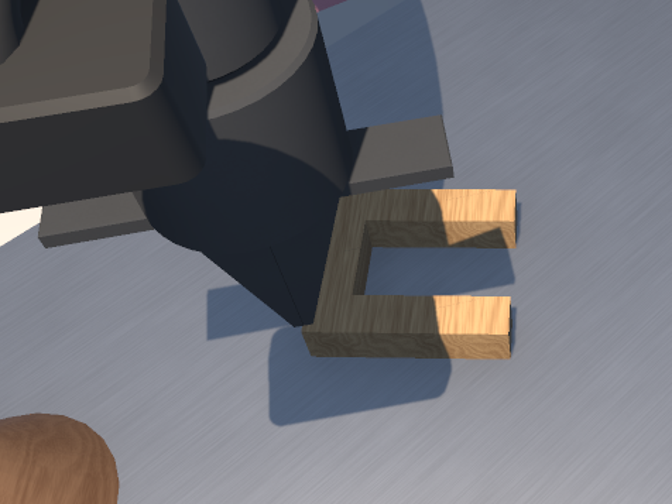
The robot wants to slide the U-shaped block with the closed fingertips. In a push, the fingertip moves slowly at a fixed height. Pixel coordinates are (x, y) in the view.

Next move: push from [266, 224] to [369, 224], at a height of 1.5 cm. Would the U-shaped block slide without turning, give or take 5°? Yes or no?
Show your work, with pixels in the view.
In the view, it goes mostly right.
The center of mass is at [402, 270]. Projected to the push's height, it's at [401, 263].
The push's line passes above the center of mass.
Pushing right, above the center of mass, turns it clockwise.
Answer: No
